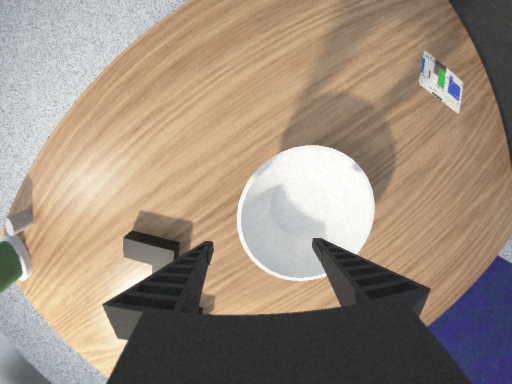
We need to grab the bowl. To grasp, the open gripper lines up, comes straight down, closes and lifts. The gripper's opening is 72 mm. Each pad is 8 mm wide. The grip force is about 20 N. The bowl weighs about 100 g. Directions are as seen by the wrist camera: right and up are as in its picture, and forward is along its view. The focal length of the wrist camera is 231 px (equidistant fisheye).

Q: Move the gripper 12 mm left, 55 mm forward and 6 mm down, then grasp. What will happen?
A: It swings in the fingers, since they grip too far from its center of mass.

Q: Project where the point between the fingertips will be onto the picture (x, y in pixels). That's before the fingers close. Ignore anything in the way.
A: (249, 238)

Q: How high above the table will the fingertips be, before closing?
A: 28 mm

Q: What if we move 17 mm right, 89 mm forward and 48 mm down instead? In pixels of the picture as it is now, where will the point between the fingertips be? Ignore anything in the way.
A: (275, 267)

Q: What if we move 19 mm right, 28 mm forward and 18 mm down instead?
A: (284, 257)

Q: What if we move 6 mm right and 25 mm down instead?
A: (271, 277)

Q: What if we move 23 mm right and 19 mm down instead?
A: (293, 269)

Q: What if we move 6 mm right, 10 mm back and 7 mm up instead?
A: (272, 238)

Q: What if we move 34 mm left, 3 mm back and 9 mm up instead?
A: (215, 233)

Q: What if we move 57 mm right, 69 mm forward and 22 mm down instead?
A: (315, 249)

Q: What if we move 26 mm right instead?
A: (298, 244)
